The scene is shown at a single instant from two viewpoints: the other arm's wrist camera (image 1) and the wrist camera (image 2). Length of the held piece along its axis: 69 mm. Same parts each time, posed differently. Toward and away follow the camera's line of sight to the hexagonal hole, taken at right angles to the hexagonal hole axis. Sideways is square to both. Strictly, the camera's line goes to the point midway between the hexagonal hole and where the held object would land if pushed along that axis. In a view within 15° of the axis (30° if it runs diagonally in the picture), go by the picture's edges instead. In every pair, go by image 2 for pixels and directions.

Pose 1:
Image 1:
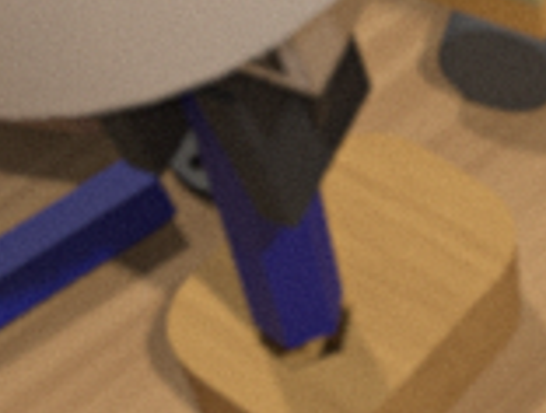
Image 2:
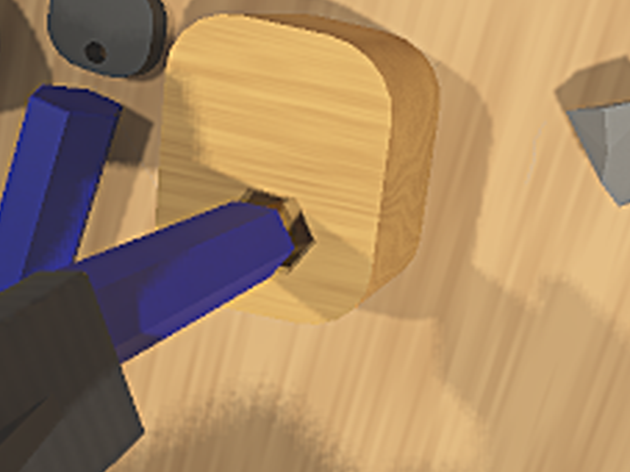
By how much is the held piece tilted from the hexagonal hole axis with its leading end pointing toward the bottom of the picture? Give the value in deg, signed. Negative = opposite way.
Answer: 0

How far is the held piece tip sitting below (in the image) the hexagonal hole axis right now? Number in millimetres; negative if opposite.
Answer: 0.0

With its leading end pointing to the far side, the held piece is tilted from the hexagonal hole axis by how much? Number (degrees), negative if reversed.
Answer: 1
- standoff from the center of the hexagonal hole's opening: 4.0 mm

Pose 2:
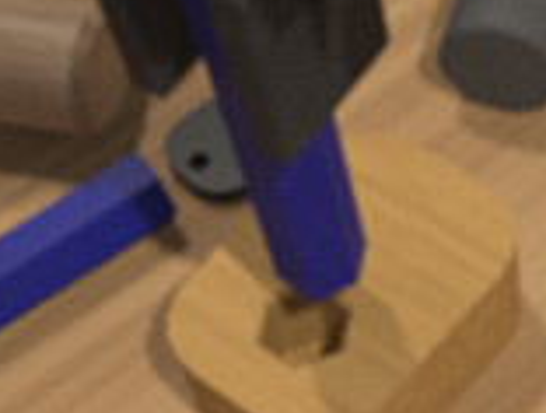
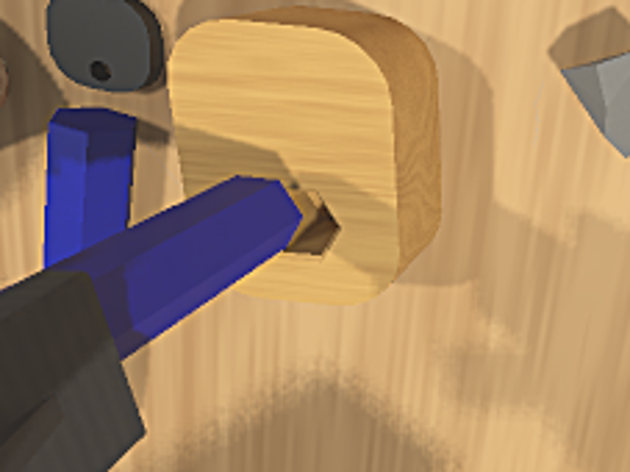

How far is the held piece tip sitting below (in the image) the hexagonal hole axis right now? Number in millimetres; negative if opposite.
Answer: -4.8

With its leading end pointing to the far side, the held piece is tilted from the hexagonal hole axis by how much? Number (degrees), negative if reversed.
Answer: -2
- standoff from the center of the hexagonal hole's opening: 8.9 mm
